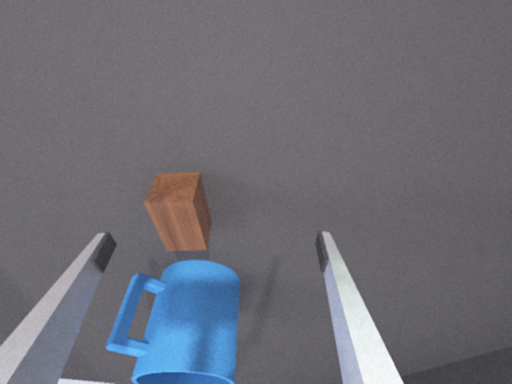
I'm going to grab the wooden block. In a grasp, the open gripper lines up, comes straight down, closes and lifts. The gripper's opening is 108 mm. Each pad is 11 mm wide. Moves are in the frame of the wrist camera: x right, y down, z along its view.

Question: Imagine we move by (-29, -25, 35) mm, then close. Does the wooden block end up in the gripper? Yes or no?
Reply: Yes

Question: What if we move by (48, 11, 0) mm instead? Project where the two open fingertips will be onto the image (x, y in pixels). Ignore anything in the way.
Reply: (203, 258) and (407, 257)

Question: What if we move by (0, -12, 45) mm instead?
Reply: (148, 209) and (301, 207)

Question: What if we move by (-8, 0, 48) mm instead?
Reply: (139, 225) and (289, 225)

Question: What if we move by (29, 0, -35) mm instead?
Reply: (138, 253) and (410, 252)

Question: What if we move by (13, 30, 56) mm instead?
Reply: (172, 264) and (316, 263)

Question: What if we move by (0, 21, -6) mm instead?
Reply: (107, 281) and (319, 280)

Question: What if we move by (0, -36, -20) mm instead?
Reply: (88, 166) and (327, 163)

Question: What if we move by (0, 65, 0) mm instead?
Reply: (113, 360) and (316, 360)
